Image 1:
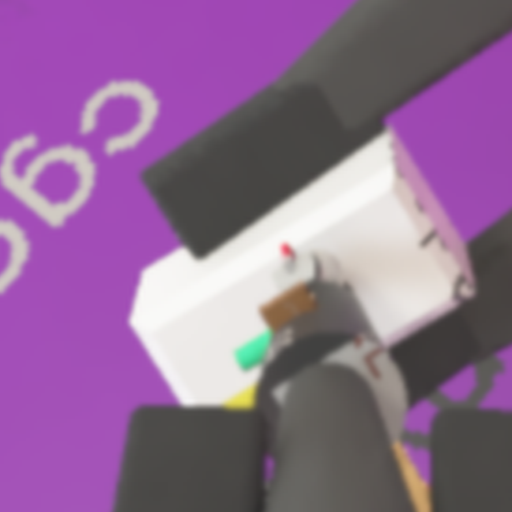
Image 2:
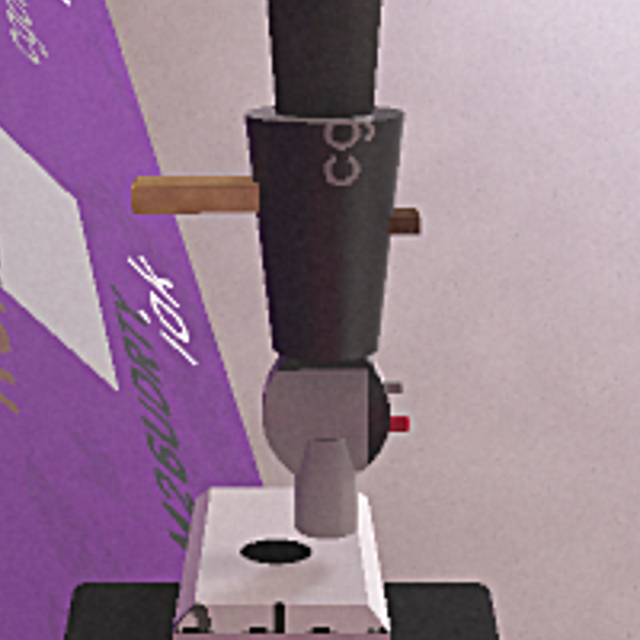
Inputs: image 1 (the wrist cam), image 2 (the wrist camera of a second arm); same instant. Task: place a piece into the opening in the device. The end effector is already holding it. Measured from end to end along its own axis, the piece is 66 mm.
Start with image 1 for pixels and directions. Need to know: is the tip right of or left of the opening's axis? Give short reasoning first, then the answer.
Tip at [316, 272], opening at [328, 303]
Gap along the axis ≈ 2.2 mm
Pushed straight in, it lands at [316, 265]
Its miss has a component of 12.1 px left
Scale that way ≈ 10.1 px/mm
Offset = 12.1 / 10.1 = 1.2 mm
Final answer: Left

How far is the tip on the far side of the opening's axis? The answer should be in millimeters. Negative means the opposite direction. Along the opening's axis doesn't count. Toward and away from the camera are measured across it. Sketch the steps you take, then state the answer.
Image 1: tip at [316, 272], opening at [328, 303]
Image 2: tip at [326, 527], opening at [276, 551]
Let g be the gap along the axis, d the offset away from image 1's camera, and s the offset to the right in image 1
s ≈ -1.2 mm
In image 1 it looks -2.9 mm out along the axis: 0.35 g + 0.94 d + 0.01 s = -2.9
In image 2 it looks 1.7 mm out along the axis: 0.95 g + 0.17 d - 0.28 s = 1.7
Solving: g = 2.1 mm, d = -3.9 mm
Final answer: -3.9
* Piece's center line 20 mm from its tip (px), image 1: [323, 349]
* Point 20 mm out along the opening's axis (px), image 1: [328, 385]
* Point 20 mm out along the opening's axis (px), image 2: [276, 298]
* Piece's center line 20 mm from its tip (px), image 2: [325, 274]
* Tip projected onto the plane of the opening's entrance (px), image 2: [326, 555]

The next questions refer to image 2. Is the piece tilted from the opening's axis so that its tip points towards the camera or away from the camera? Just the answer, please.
Away

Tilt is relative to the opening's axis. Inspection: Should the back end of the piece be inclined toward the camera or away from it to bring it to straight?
The back end should be inclined 2° away from the camera.
